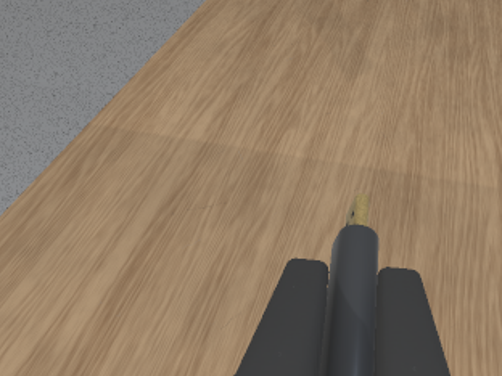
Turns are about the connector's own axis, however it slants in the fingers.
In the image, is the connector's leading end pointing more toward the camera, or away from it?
away
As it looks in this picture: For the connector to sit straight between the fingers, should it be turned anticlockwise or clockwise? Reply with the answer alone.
anticlockwise
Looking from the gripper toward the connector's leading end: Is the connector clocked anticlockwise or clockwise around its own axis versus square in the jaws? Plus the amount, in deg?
15 degrees clockwise
